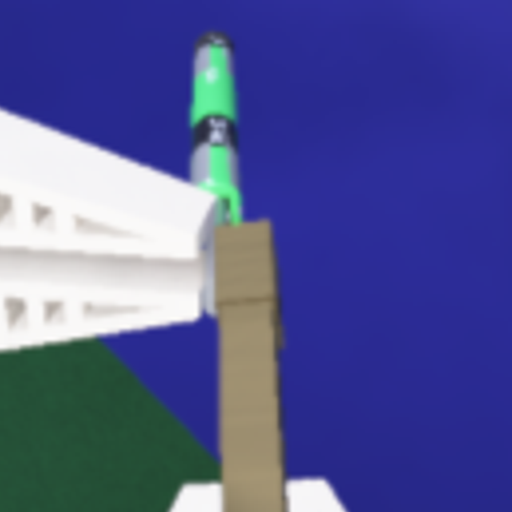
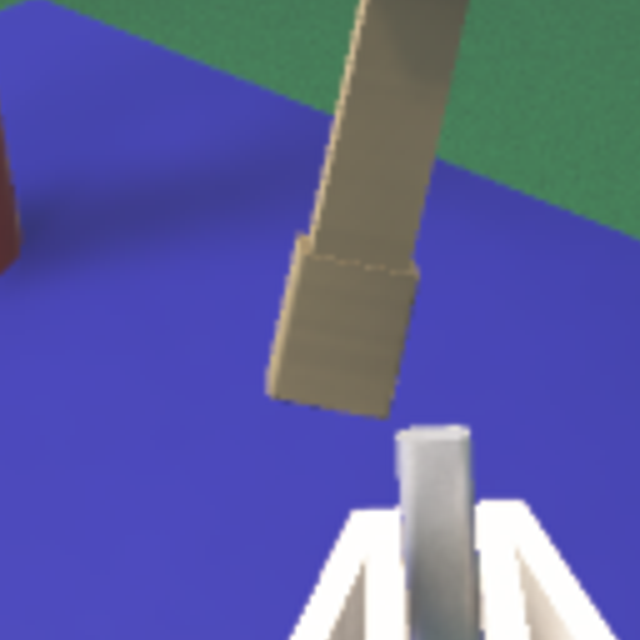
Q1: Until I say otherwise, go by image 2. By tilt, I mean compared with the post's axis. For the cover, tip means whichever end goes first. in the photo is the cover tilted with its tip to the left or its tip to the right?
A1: left

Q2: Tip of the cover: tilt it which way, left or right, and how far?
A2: 16° to the right

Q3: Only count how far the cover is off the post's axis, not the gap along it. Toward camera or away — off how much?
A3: 5.6 mm away from the camera.

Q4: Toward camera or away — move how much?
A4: 5.6 mm toward the camera.

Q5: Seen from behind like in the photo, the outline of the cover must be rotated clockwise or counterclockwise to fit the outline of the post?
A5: clockwise

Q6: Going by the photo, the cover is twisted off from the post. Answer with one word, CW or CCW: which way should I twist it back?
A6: CW

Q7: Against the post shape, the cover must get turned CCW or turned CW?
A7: CW

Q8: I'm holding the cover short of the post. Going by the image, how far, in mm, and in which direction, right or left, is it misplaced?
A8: 10.5 mm, left

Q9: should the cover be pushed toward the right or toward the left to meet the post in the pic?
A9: toward the right

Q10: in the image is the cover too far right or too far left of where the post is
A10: too far left
